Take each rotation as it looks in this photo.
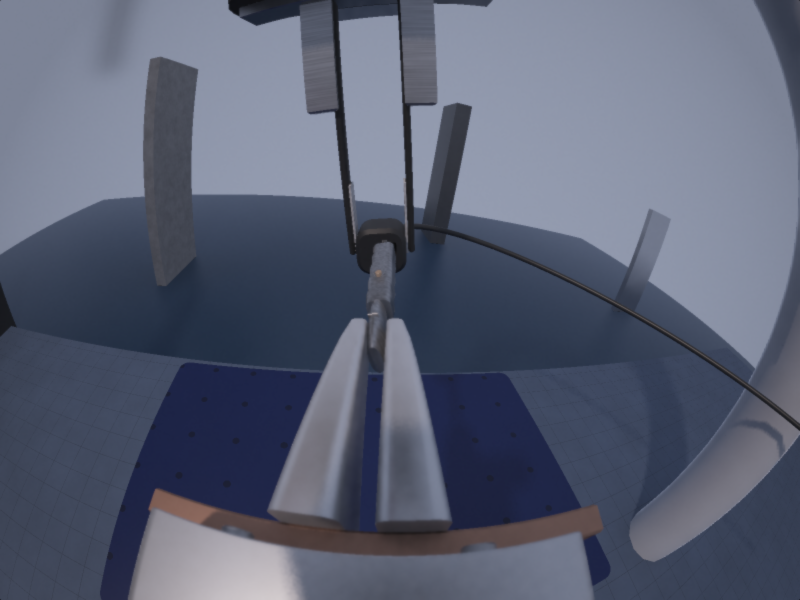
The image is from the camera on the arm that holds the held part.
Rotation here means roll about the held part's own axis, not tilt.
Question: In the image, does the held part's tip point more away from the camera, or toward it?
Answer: away
